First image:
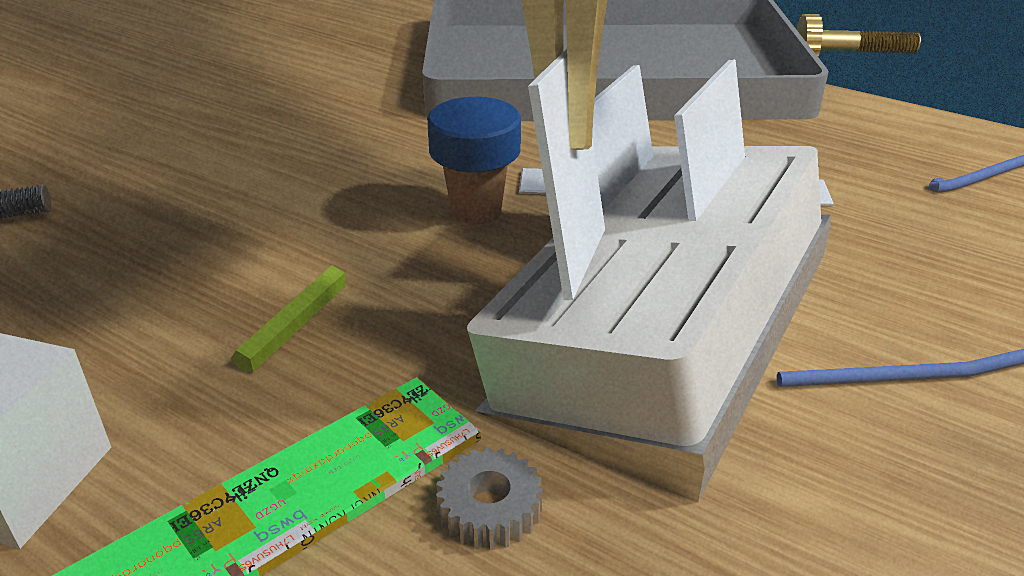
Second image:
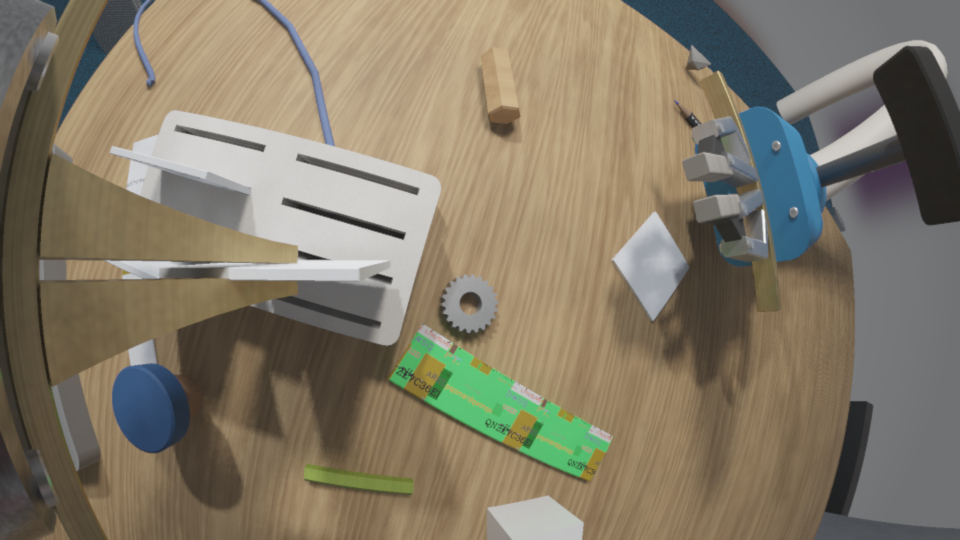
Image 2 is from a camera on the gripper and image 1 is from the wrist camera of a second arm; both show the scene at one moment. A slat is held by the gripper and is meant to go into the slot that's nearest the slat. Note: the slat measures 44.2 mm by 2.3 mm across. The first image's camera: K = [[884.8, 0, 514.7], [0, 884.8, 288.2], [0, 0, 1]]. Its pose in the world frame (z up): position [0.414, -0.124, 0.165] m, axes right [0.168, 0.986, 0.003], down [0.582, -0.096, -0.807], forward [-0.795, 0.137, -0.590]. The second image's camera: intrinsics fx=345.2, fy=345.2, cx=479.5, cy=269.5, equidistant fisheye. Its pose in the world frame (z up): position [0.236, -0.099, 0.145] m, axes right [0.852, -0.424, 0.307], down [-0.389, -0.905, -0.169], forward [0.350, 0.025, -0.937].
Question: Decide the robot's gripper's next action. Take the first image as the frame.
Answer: Swing the slat's rear end 3° left and 4° toward the camera, pivoting on its leading end. Roll it 16° clockwise, as seen from its rear end. Move the slat 0.1 cm toward the camera. Then guide it straight in.
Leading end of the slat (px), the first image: (586, 262)
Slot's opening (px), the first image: (588, 279)
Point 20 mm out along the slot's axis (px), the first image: (574, 211)
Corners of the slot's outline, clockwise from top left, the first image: (618, 239), (627, 239), (553, 326), (543, 325)
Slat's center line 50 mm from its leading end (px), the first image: (557, 71)
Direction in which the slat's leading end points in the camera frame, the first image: [0.17, 0.90, 0.41]
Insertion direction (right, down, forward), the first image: [0.21, 0.85, 0.47]
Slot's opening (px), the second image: (328, 263)
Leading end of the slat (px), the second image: (323, 263)
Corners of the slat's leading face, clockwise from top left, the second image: (262, 260), (390, 260), (390, 267), (262, 267)
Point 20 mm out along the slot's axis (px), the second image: (315, 267)
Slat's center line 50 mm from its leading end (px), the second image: (248, 273)
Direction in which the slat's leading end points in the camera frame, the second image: [-0.16, -0.05, 0.99]
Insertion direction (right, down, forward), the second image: [-0.24, -0.07, 0.97]
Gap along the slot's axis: 0.5 cm
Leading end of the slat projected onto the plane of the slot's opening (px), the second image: (325, 263)
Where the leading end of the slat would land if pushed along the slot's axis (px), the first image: (589, 277)
